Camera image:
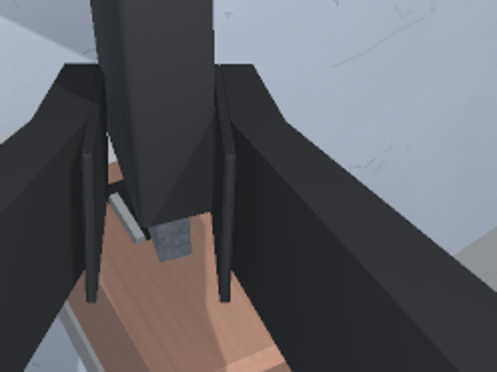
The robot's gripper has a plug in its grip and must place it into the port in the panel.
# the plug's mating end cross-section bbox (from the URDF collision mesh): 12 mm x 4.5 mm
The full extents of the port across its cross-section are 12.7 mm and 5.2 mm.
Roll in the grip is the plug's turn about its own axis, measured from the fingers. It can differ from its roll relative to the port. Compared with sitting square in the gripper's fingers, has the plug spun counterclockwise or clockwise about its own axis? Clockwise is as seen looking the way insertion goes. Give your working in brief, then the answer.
Across its tip, its midline runs from (148, 230) to (179, 222)
Square in the fingers, that would run from (148, 227) to (180, 226)
So it's rolled about 16° counterclockwise
Final answer: Counterclockwise
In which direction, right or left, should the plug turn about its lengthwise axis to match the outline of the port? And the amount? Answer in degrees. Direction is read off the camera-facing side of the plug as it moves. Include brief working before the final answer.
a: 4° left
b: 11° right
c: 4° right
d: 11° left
Across its tip, its midline runs from (148, 230) to (179, 222)
Matched to the port, that would run from (149, 232) to (178, 220)
So it's rolled about 11° left
Final answer: b
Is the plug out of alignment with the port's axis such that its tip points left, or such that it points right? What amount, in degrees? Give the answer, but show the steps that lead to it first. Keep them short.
Tip at (164, 226)
30 mm back along its center line: (151, 66)
If it were straight, that would be at (165, 61)
The difference has a component of 14.2 px left
At about 8.53 px/mm, that's 14.2 / 8.53 = 1.7 mm
Its tail end leans asin(1.7 / 30) = 3° that way, so its tip points right
Final answer: Right, 3°
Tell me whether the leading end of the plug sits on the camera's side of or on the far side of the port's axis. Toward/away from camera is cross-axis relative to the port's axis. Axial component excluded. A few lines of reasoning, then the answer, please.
Tip at (164, 226), port at (132, 209)
Gap along the axis ≈ 5.9 mm
Pushed straight in, it lands at (163, 253)
Its miss has a component of 43.5 px towards the camera
Scale that way ≈ 5.21 px/mm
Offset = 43.5 / 5.21 = 8.3 mm
Final answer: Camera's side
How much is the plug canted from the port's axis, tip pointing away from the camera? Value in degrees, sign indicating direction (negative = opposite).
1
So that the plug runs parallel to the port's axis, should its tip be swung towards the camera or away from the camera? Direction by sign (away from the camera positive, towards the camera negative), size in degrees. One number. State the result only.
-1
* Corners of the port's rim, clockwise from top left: (99, 187), (129, 176), (166, 233), (134, 245)
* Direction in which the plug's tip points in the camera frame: [0.04, 0.67, 0.74]
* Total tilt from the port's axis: 4°
